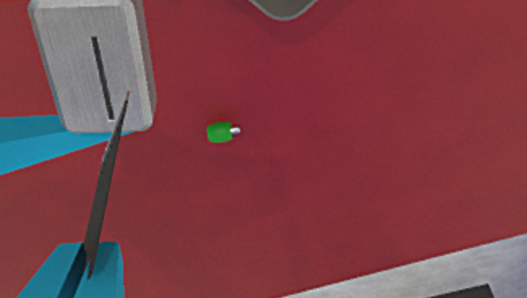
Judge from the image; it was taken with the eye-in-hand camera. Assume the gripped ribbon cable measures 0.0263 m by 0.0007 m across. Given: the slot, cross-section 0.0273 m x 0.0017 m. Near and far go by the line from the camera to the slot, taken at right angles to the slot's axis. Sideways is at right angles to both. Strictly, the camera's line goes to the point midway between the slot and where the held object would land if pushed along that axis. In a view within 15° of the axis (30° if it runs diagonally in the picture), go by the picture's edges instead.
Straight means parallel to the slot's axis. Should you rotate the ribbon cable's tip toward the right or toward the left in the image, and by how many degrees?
Toward the right, 2.7°
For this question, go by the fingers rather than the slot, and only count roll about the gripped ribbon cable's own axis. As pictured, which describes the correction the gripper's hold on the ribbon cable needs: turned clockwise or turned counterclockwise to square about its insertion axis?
It needs to be turned counterclockwise.
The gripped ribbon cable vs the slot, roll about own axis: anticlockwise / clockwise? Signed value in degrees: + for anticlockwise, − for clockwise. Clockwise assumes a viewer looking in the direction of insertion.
-26.4
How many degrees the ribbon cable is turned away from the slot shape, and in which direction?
26.4° clockwise
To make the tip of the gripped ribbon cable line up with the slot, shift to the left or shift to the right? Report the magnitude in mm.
7.2 mm left
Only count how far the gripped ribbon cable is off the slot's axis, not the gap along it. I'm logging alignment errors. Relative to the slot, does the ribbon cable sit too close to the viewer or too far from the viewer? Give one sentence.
It sits too far from the viewer.
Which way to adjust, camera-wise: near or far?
Near.
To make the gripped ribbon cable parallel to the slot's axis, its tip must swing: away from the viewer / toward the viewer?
Away
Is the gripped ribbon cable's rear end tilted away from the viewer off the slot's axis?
Yes
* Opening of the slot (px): (103,81)
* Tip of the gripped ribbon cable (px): (115,126)
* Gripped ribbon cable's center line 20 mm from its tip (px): (104,177)
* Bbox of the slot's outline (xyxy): [90, 37, 114, 120]
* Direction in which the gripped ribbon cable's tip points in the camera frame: [-0.02, -0.74, 0.67]
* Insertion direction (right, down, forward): [-0.01, -0.66, 0.75]
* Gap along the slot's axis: 18.8 mm
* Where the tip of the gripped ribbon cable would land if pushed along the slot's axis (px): (125,92)
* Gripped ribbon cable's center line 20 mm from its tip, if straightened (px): (102,170)
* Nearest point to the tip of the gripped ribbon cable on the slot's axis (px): (90,114)
